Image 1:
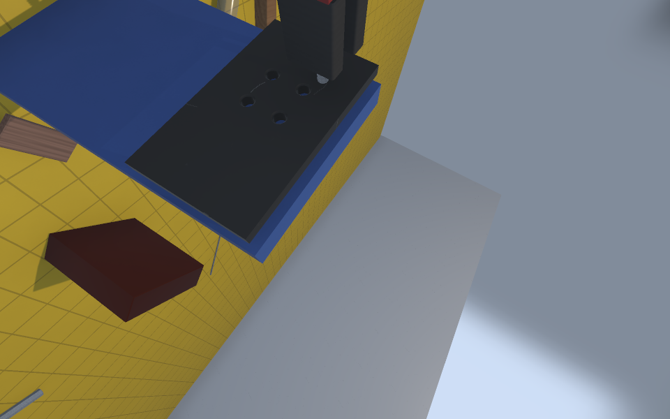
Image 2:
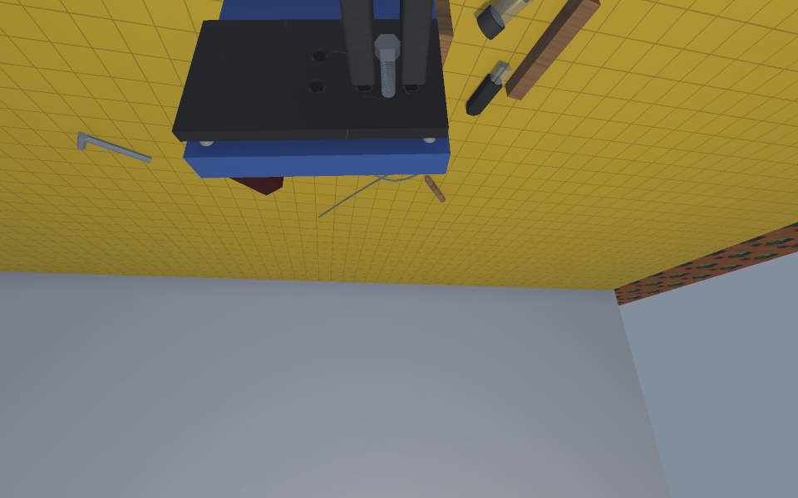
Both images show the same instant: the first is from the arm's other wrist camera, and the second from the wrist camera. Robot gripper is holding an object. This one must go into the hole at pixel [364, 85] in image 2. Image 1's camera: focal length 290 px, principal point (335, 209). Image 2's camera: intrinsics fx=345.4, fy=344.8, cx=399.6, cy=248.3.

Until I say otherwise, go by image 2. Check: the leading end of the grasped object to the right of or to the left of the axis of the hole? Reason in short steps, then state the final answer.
Leading end at (388, 93), hole at (364, 85)
Gap along the axis ≈ 0.2 mm
Pushed straight in, it lands at (388, 93)
Its miss has a component of 23.8 px to the right
Scale that way ≈ 2.72 px/mm
Offset = 23.8 / 2.72 = 8.8 mm
Answer: Right

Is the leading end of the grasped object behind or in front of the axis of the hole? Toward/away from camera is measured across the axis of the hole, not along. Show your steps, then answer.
Image 2: leading end at (388, 93), hole at (364, 85)
Image 1: leading end at (322, 79), hole at (303, 89)
Let g be the gap along the axis, d the offset away from image 2's camera, and s the offset to the right in image 2
s ≈ 8.7 mm
In image 2 it looks -3.2 mm out along the axis: 0.75 g + 0.67 d - 0.03 s = -3.2
In image 1 it looks 8.9 mm across the axis (right is positive): -0.8 d + 0.6 s = 8.9
Solving: g = 0.2 mm, d = -4.6 mm
Answer: In front
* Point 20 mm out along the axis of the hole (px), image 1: (298, 47)
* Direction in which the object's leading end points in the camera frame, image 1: [-0.01, 0.39, 0.92]
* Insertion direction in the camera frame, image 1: [-0.01, 0.39, 0.92]
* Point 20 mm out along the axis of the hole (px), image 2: (358, 33)
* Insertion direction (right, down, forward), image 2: [-0.01, 0.39, 0.92]
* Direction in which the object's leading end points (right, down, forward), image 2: [-0.01, 0.39, 0.92]
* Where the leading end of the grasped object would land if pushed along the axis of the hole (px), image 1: (322, 79)
